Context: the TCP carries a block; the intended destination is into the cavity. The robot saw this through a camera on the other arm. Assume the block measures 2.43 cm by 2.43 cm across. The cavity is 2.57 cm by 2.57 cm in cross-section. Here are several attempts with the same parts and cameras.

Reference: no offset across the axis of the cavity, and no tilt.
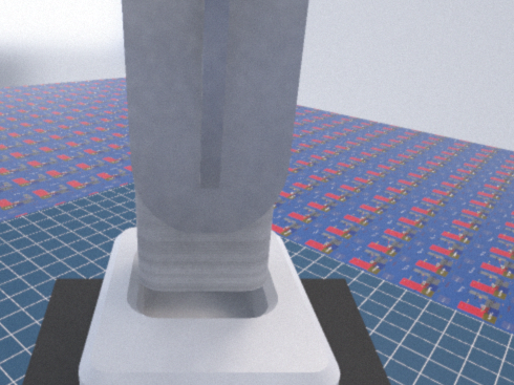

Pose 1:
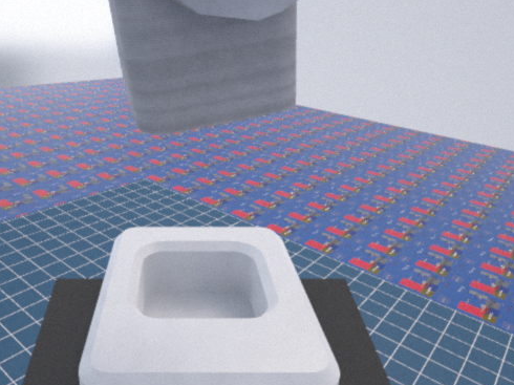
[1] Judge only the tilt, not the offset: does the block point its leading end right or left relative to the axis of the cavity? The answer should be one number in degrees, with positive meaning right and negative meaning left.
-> 7
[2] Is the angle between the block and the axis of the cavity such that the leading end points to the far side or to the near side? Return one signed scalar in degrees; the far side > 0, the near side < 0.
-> 8
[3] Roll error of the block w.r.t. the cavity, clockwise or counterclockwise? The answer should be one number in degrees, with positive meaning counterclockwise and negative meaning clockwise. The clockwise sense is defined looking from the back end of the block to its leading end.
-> 11
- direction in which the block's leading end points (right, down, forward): [0.13, 0.85, 0.51]
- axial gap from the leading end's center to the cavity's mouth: 0.037 m

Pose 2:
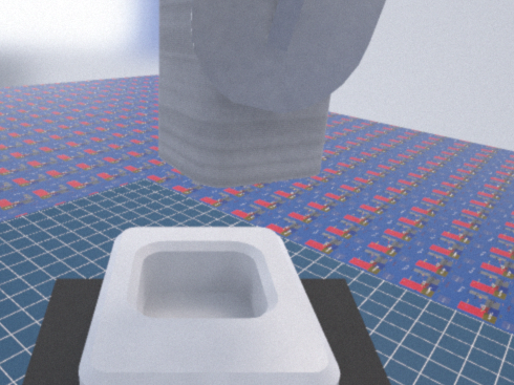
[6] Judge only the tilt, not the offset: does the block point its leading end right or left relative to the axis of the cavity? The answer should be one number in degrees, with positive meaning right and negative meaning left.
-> -1
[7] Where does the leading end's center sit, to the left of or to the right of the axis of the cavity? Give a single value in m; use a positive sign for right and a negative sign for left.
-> 0.006
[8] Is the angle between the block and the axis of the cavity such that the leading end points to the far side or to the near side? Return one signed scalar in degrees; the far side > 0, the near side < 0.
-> -2
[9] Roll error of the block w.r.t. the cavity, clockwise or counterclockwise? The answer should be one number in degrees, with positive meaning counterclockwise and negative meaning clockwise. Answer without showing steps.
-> 24
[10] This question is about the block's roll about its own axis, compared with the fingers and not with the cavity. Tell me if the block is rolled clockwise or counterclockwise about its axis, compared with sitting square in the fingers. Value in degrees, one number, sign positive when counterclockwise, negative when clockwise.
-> 24
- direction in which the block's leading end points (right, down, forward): [-0.02, 0.93, 0.37]
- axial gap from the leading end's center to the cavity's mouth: 0.025 m

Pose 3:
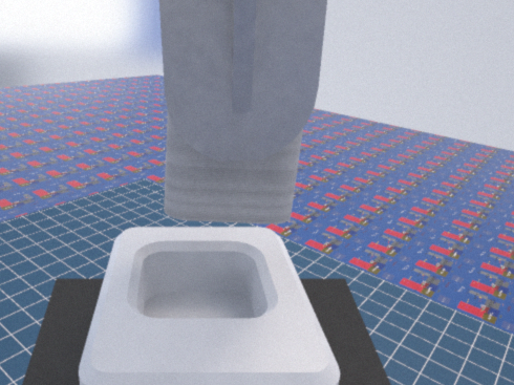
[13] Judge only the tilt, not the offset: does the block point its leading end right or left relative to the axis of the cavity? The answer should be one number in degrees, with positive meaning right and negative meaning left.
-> -2
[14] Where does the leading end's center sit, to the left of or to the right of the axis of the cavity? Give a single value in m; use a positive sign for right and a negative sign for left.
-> 0.004
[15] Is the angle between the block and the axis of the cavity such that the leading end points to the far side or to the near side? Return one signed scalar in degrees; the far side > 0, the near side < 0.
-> -4
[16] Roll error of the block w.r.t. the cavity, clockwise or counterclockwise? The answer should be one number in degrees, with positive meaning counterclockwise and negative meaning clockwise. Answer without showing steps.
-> 0
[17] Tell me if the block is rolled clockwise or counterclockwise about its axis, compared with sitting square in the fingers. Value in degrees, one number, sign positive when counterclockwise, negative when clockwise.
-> 0
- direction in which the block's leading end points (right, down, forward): [-0.05, 0.94, 0.34]
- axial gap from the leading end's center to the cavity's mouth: 0.014 m

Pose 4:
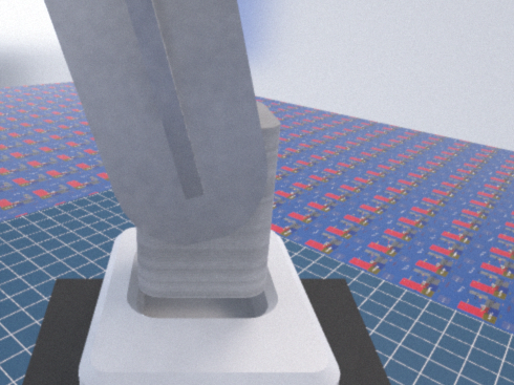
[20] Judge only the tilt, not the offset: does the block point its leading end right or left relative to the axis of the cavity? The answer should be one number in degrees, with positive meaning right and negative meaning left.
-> 0
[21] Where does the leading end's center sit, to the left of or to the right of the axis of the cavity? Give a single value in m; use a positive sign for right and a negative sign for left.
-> 0.000
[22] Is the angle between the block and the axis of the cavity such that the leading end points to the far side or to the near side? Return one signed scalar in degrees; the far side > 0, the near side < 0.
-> 0
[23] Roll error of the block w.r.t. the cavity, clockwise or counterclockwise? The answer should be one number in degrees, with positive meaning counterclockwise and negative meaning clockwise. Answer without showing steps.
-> 0
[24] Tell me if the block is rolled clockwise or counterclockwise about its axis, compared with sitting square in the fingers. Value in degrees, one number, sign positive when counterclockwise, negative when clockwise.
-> 0
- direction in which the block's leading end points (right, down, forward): [0.00, 0.92, 0.40]
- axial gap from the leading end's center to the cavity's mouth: 0.003 m

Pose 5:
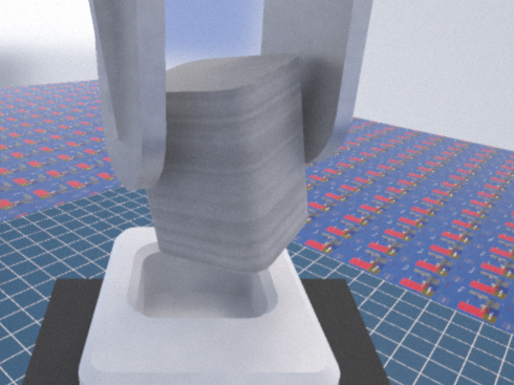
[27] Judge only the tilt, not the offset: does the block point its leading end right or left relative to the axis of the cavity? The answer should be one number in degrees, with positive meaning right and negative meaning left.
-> 10
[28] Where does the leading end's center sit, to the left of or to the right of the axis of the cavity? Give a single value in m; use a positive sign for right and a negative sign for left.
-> 0.006
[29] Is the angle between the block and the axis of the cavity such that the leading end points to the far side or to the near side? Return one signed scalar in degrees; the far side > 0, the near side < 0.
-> 4
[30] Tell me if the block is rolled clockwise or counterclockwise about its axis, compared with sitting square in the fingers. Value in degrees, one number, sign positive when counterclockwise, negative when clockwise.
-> 30
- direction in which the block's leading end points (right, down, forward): [0.17, 0.88, 0.44]
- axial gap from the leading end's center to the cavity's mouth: 0.010 m

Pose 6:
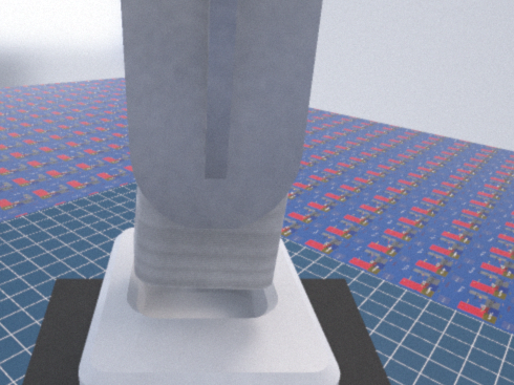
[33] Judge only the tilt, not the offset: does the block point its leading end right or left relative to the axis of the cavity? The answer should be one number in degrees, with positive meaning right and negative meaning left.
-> -5
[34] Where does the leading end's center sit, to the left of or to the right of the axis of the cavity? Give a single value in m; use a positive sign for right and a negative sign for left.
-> -0.001
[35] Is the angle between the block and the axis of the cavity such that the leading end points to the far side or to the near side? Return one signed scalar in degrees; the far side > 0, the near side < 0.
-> -6
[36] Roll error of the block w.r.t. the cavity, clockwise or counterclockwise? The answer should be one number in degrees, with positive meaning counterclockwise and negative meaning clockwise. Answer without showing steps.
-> 6
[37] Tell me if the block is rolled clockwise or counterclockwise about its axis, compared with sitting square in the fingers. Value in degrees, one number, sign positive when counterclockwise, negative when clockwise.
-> 6
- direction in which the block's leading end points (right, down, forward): [-0.10, 0.95, 0.30]
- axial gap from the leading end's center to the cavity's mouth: 0.008 m

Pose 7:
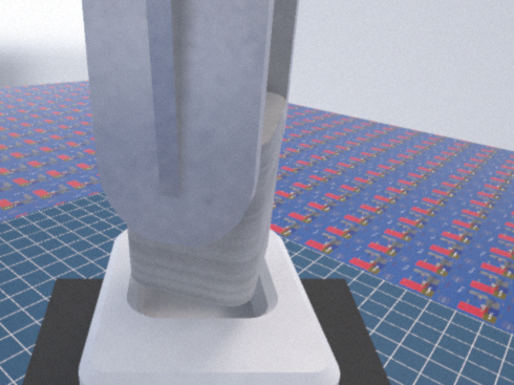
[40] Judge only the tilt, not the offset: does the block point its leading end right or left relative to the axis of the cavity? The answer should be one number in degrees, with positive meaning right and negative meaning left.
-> 0
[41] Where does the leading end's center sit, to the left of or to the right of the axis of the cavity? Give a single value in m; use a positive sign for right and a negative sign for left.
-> 0.000
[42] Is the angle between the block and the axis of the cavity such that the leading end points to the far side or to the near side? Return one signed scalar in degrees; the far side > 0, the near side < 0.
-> 10
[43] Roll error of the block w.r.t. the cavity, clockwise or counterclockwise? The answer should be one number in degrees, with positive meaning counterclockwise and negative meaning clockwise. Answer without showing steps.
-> -19
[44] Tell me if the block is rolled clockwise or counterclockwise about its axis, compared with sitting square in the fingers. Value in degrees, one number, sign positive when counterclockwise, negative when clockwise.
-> 0
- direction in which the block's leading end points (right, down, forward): [0.01, 0.84, 0.55]
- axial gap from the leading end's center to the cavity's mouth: 0.005 m
